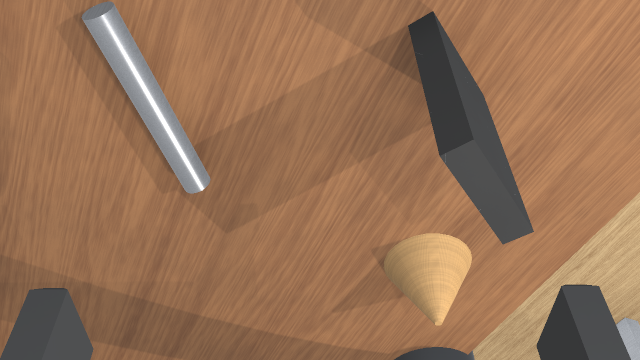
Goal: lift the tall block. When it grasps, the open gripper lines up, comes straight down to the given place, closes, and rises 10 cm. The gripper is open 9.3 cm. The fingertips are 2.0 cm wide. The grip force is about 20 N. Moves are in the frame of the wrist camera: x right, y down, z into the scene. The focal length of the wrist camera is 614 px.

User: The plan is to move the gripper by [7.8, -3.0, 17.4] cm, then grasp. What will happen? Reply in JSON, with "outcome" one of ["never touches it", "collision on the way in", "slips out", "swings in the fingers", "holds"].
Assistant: {"outcome": "holds"}

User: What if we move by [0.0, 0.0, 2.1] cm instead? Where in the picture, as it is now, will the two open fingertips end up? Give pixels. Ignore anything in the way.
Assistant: [117, 294] and [513, 291]

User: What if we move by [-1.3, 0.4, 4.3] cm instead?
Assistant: [96, 293] and [440, 291]

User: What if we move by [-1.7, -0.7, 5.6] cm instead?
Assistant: [100, 249] and [418, 247]
